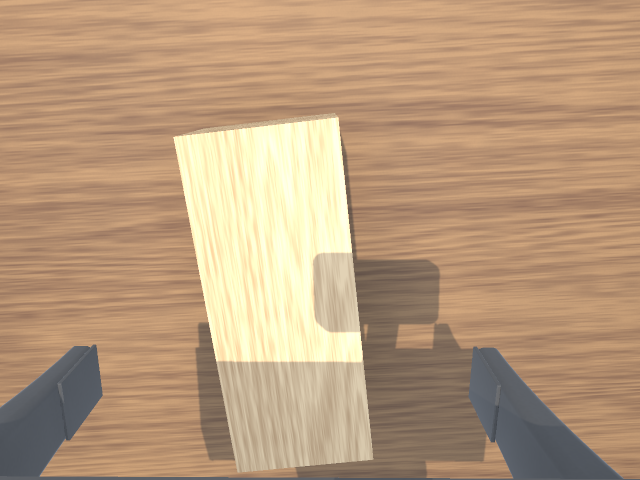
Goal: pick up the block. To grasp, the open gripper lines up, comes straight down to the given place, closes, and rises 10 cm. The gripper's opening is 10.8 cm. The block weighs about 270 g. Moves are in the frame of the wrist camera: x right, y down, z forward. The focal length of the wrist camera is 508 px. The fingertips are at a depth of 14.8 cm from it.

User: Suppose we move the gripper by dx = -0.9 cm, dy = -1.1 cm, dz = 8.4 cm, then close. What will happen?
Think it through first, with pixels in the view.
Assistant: Open fingertips: [161, 298] and [397, 299]
Their height above the table: 2.4 cm
Way in: clear.
The fingers overlap it by 2.7 cm from their tips.
Width at the pads: 6.2 cm
Once gripped, the pads press on it about 5° from head-on.
Weight: about 270 g
Center of mass: [286, 290], 0.5 cm horizontally from the middle of where it's gripped
The pads can hold that.
Answer: It's held firmly, and lifts cleanly.

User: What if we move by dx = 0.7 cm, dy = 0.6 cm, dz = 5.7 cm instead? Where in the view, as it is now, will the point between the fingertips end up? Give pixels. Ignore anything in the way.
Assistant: [312, 348]
